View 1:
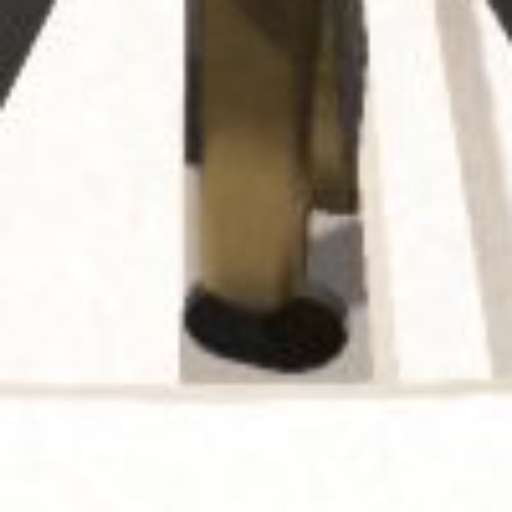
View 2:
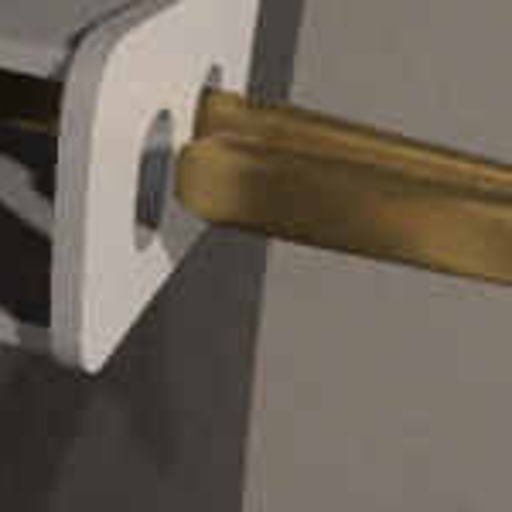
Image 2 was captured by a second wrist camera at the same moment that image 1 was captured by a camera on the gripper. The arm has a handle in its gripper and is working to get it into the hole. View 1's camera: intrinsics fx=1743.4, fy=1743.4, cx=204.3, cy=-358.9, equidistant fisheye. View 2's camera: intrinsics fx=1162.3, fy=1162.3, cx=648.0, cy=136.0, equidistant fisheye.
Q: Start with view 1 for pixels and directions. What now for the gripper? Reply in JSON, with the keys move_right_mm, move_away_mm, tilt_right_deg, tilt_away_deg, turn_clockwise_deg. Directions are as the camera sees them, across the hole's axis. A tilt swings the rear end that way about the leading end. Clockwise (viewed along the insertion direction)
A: {"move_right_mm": 1.7, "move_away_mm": -0.5, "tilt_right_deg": 0, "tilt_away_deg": 0, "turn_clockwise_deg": 0}
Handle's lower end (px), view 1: [250, 296]
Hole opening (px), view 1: [266, 318]
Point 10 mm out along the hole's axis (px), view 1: [270, 260]
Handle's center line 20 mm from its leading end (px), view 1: [254, 171]
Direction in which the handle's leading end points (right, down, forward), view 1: [0.00, 0.83, 0.55]
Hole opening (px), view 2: [153, 180]
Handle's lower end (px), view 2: [179, 171]
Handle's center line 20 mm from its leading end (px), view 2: [348, 207]
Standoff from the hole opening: 3.1 mm
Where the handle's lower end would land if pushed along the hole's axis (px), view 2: [154, 165]
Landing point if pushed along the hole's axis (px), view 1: [249, 313]
